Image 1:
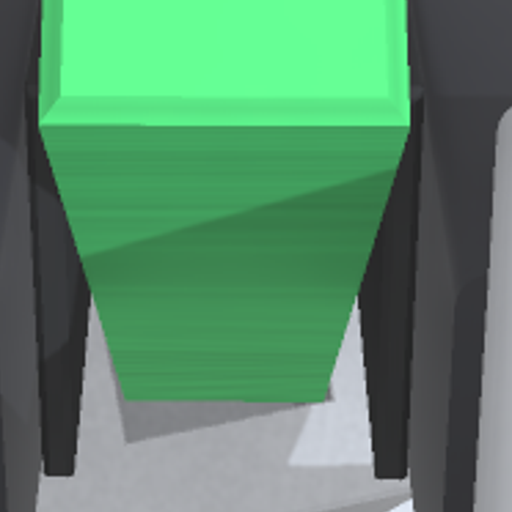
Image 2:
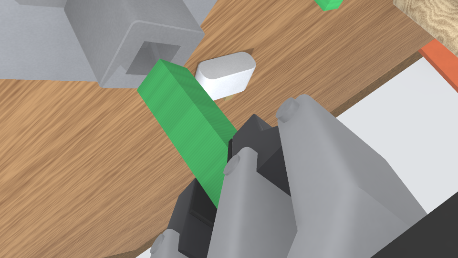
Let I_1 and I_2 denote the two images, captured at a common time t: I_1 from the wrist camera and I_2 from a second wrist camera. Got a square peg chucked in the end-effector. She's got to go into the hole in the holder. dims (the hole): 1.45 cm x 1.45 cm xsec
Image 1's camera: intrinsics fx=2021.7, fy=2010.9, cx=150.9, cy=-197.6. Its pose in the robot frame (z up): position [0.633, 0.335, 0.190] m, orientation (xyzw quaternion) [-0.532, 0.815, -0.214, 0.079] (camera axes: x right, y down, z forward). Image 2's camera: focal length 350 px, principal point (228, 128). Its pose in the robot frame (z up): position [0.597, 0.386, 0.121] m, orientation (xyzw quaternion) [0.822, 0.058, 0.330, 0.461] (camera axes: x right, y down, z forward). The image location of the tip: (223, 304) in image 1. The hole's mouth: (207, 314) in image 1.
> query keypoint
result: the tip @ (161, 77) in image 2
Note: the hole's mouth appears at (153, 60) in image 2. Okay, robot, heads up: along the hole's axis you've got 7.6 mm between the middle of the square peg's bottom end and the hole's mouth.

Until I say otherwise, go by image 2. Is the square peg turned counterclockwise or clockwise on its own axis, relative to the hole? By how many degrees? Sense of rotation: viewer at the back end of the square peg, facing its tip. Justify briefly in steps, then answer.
Across its tip, its midline runs from (151, 90) to (171, 63)
Matched to the hole, that would run from (154, 90) to (168, 63)
So it's rolled about 13° clockwise
Answer: 13° clockwise
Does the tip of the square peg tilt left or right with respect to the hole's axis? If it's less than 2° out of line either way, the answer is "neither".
left
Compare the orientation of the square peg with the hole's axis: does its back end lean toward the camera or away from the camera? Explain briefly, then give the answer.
Tip at (161, 77)
30 mm back along its center line: (212, 145)
If it were straight, that would be at (204, 154)
The difference has a component of 3.1 px toward the camera
At about 1.18 px/mm, that's 3.1 / 1.18 = 2.6 mm
Its back end leans asin(2.6 / 30) = 5° that way, so its tip points away from the camera
Answer: toward
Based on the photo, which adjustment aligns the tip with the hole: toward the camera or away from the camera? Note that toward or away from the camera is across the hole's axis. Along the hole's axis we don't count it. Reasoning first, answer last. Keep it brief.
Image 2: tip at (161, 77), hole at (153, 60)
Image 1: tip at (223, 304), hole at (207, 314)
Let g be the gap along the axis, d the offset away from image 2's camera, and s the offset to the right in image 2
s ≈ -0.5 mm
In image 2 it looks 5.7 mm out along the axis: 0.81 g + 0.59 d = 5.7
In image 1 it looks 1.1 mm out along the axis: 0.23 g + 0.97 d - 0.02 s = 1.1
Solving: g = 7.5 mm, d = -0.7 mm
Answer: away
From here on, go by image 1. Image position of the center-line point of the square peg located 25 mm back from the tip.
(223, 219)
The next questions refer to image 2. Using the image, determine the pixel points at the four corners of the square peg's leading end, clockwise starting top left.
(158, 59), (182, 67), (163, 92), (138, 87)
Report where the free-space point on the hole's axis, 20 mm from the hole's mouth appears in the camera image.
(180, 107)
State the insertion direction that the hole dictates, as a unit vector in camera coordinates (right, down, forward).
[-0.49, -0.80, 0.36]
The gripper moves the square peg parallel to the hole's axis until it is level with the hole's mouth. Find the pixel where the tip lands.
(151, 60)
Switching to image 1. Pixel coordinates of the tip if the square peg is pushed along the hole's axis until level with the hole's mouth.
(209, 326)
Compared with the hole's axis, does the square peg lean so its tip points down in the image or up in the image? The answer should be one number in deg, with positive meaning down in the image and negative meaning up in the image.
-1
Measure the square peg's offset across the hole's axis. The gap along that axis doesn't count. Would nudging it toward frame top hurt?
No
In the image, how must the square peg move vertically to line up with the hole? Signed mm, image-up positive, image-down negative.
+0.8 mm
